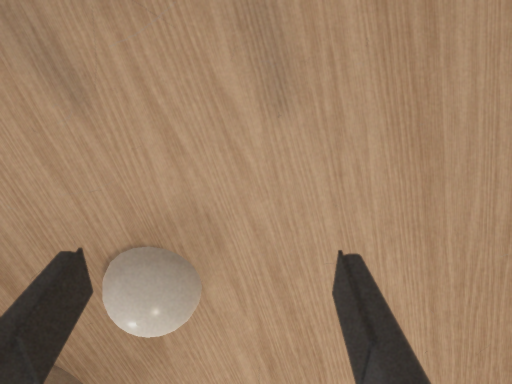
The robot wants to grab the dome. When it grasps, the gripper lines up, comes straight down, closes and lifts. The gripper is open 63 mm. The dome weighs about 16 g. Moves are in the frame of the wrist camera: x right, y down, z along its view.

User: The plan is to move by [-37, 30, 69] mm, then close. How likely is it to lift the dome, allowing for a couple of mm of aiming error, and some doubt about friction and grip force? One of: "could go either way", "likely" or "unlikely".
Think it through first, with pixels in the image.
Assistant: Open fingertips: [76, 305] and [218, 306]
Their height above the table: 16 mm
Way in: clear.
The fingers overlap it by 8 mm from their tips.
They meet a corner or a slope.
That's too steep for friction to hold.
Answer: unlikely
